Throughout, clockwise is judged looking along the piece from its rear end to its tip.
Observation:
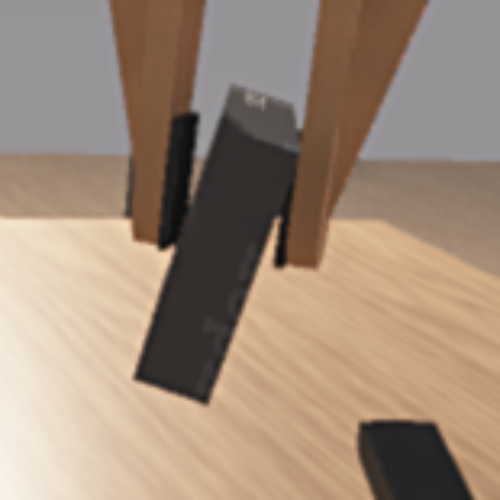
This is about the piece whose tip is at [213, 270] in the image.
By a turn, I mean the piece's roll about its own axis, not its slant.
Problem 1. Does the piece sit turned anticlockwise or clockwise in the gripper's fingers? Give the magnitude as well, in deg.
12° anticlockwise
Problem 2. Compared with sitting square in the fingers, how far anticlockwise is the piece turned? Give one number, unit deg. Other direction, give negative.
12
